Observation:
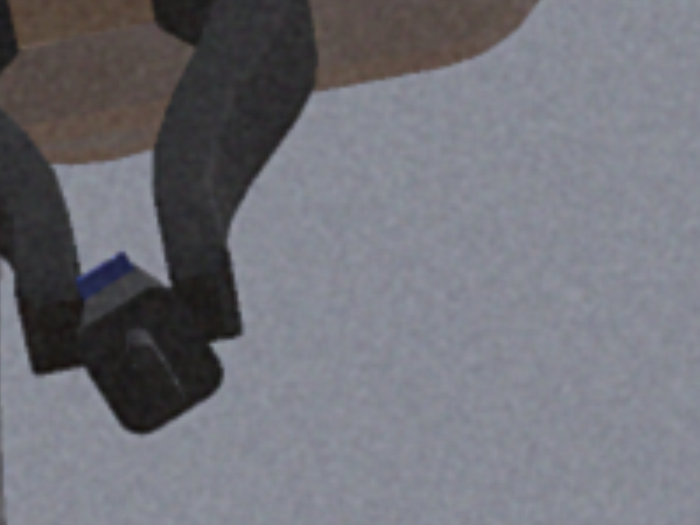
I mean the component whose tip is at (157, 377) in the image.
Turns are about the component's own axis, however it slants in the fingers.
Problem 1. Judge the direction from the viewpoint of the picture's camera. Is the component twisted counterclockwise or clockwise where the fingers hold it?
Counterclockwise

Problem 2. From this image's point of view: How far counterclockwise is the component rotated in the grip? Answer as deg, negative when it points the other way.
21

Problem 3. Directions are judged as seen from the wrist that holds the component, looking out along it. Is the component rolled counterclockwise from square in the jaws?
No

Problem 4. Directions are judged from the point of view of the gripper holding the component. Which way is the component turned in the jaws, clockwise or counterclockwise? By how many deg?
Clockwise, 21°
